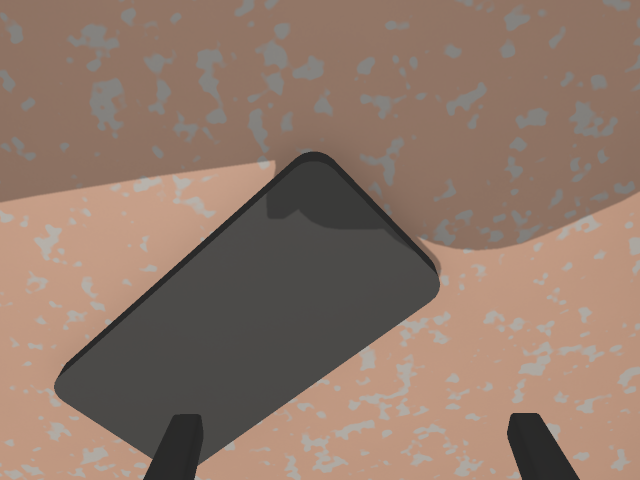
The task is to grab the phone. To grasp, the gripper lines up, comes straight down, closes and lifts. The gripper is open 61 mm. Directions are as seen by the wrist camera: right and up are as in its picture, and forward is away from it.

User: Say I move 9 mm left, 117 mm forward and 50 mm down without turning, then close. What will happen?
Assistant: The fingers miss it, and close on air.

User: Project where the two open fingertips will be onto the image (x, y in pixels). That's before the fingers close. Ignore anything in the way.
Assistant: (238, 458) and (390, 457)

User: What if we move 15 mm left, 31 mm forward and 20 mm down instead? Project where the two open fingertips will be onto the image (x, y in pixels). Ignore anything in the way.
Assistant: (169, 463) and (411, 463)

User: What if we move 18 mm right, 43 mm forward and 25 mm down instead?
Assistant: (301, 467) and (525, 466)

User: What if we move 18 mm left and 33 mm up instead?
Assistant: (111, 260) and (417, 259)

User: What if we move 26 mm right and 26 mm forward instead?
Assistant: (331, 391) and (581, 390)
